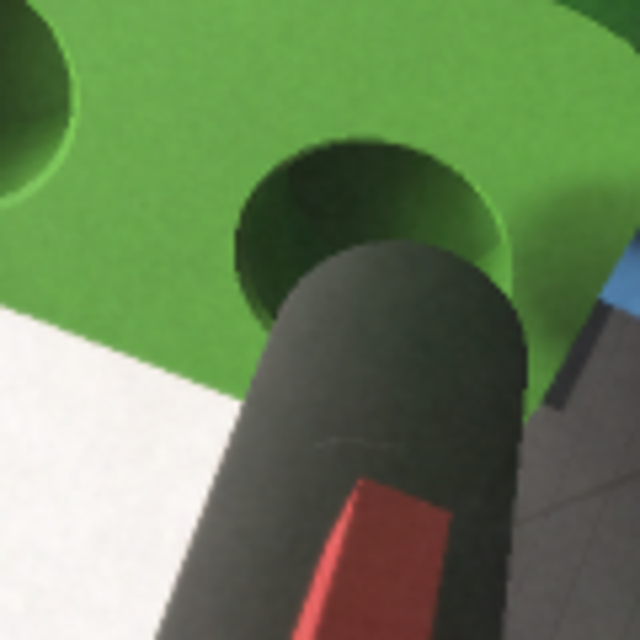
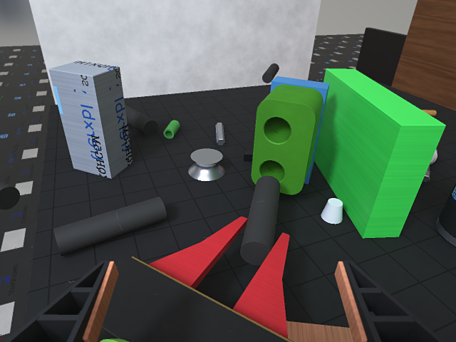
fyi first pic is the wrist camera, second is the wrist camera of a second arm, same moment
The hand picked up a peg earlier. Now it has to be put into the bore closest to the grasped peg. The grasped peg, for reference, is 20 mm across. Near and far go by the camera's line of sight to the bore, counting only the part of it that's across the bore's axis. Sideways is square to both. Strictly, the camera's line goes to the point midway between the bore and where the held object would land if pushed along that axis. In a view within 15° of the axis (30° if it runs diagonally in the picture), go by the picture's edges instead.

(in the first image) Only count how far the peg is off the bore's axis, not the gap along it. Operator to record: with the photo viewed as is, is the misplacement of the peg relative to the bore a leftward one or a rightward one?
Rightward
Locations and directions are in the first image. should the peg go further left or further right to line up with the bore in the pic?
further left
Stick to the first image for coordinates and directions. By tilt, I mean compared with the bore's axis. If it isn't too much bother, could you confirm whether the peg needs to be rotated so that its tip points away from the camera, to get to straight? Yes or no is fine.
No
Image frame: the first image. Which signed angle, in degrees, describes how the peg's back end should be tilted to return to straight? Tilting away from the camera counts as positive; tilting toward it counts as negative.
+10°
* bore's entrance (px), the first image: (372, 263)
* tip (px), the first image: (398, 363)
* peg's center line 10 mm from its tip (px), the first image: (384, 416)
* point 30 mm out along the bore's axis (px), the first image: (298, 470)
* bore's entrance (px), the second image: (271, 172)
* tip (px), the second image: (268, 185)
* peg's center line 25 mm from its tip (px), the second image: (264, 204)
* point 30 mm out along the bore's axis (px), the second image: (261, 191)
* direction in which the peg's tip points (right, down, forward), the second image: [0.20, -0.51, 0.84]
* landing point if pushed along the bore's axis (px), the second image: (272, 177)
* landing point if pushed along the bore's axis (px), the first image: (427, 271)
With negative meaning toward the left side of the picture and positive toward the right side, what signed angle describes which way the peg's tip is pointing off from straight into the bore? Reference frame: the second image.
-9°
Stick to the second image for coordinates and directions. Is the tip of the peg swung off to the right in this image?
No.
